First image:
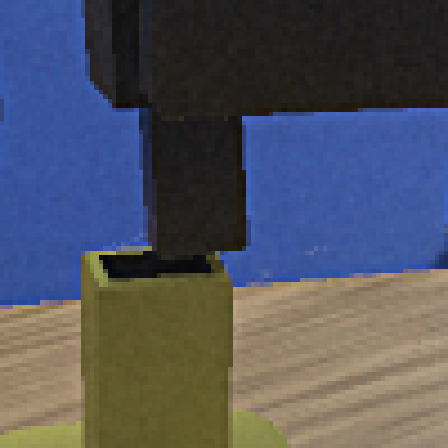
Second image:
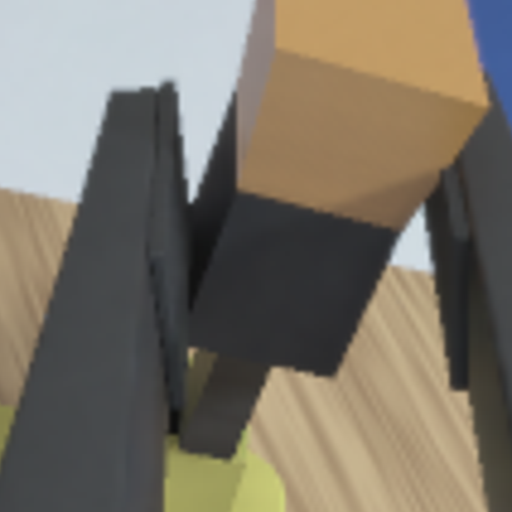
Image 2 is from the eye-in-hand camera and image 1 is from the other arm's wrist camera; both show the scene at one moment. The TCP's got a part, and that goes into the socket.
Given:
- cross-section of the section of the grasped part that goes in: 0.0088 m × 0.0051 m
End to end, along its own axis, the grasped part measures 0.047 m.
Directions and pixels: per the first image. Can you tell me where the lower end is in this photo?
(197, 247)

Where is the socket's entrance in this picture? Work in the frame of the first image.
(155, 263)

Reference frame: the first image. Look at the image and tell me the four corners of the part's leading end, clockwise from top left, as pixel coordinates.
(149, 245), (233, 235), (246, 249), (160, 260)

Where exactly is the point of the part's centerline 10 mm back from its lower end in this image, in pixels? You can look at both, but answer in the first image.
(192, 146)

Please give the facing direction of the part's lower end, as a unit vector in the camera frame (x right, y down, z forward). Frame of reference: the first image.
[0.03, 0.97, 0.24]

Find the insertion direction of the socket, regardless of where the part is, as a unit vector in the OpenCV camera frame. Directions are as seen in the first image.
[-0.03, 0.95, 0.30]

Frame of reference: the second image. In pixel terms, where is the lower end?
(205, 424)

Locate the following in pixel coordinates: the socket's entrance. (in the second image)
(203, 402)

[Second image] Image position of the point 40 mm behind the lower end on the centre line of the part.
(346, 82)

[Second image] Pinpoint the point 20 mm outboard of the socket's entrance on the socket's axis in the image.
(248, 248)

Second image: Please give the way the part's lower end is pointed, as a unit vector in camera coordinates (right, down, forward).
[-0.35, 0.76, 0.55]

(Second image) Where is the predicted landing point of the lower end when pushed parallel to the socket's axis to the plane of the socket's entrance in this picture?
(202, 433)

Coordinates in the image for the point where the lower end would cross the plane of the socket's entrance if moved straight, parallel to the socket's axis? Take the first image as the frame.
(197, 259)

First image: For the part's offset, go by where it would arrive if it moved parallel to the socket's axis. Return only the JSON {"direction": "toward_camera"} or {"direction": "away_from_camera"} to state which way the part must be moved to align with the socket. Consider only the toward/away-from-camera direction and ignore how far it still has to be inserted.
{"direction": "toward_camera"}

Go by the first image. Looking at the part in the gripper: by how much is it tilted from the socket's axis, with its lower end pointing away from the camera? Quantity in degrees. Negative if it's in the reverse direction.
-4

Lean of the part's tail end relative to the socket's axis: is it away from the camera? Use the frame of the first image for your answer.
yes

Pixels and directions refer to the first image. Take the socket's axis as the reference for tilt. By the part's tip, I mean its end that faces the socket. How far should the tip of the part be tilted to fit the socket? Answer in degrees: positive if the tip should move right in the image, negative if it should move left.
-3°
